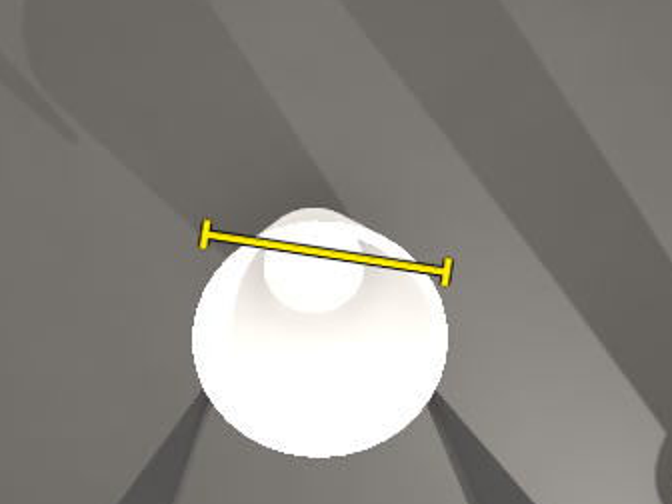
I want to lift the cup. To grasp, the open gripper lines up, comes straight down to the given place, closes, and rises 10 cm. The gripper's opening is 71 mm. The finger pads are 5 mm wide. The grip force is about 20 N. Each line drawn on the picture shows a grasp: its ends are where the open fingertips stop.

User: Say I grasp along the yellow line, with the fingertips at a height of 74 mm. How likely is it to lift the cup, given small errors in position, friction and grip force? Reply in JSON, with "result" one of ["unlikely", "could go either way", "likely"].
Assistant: {"result": "unlikely"}
